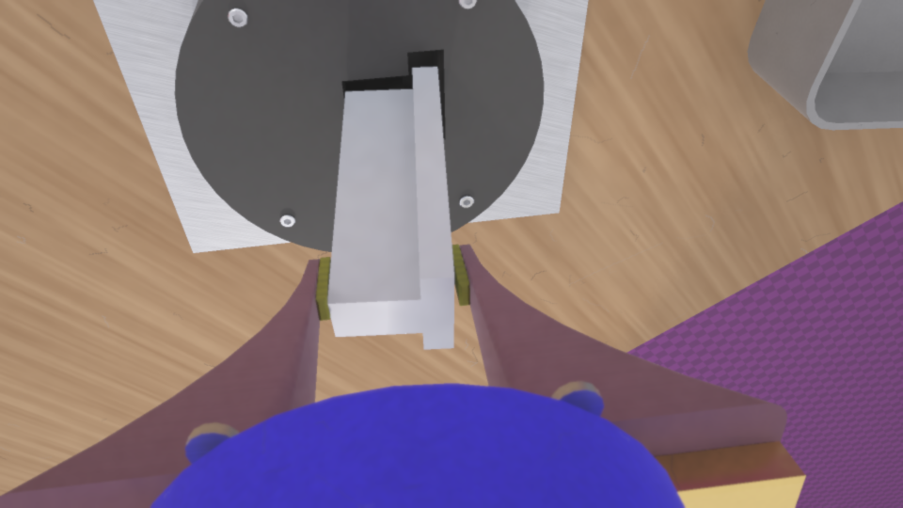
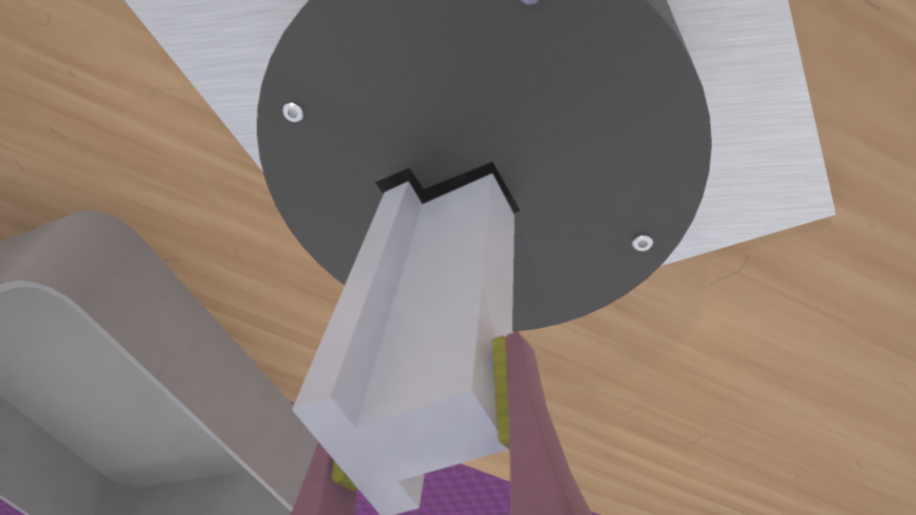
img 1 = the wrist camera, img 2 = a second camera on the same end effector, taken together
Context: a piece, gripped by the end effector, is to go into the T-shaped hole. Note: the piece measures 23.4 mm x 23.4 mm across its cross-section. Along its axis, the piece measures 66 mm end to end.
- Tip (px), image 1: (393, 108)
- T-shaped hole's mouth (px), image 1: (395, 101)
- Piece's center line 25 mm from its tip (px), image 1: (393, 172)
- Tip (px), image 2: (455, 215)
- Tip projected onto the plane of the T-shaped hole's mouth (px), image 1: (392, 101)
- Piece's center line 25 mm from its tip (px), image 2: (444, 276)
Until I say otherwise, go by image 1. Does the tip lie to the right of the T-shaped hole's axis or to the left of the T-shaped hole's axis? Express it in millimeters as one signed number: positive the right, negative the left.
-1
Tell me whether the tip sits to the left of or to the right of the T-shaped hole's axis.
Left
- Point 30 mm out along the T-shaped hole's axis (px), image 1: (406, 165)
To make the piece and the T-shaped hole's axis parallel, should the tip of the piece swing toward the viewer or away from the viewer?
Away
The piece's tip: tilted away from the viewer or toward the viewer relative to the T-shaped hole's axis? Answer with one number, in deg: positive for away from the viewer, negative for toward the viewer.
-6
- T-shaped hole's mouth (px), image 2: (454, 206)
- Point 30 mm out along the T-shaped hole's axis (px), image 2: (435, 297)
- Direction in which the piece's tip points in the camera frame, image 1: [-0.05, -0.76, 0.65]
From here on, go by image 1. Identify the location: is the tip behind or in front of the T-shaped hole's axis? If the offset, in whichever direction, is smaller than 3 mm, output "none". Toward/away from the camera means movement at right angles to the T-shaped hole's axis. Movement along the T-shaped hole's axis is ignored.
none
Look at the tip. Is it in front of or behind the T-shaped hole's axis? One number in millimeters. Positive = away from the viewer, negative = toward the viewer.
0
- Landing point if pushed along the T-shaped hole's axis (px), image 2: (457, 206)
